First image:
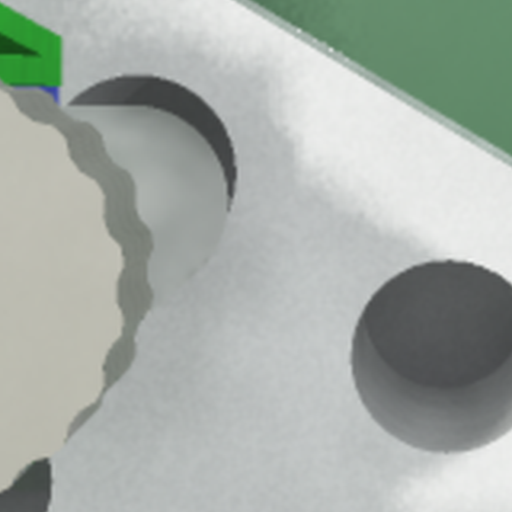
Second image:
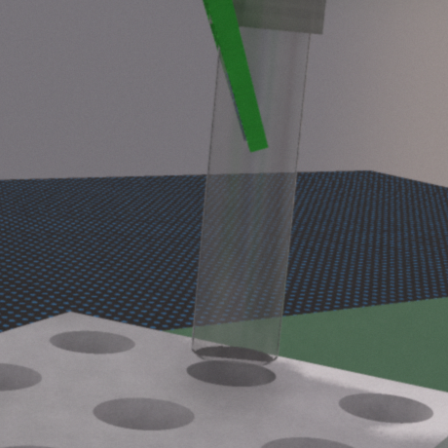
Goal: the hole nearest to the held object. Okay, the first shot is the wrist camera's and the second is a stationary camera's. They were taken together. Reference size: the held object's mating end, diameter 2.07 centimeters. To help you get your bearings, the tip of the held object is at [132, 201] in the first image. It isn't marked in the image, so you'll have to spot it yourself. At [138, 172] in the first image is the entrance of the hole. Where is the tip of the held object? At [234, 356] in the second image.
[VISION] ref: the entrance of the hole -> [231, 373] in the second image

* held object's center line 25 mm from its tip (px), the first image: [91, 217]
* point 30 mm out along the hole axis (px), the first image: [85, 192]
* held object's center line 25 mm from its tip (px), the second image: [244, 252]
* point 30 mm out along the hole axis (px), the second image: [241, 250]
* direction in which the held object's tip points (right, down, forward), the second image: [-0.10, 0.98, 0.16]
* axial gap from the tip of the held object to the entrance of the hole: 0.0050 m
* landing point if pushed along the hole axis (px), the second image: [232, 376]
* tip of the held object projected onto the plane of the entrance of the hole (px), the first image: [139, 197]

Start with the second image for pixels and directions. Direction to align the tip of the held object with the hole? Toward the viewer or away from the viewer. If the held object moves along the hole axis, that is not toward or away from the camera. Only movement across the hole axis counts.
away

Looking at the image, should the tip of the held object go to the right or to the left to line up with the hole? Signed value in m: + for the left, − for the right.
0.0004

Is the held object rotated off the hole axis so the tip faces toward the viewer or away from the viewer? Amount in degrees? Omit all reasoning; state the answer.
1 degree toward

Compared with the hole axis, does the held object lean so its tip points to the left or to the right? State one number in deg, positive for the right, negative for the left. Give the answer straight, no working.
-1
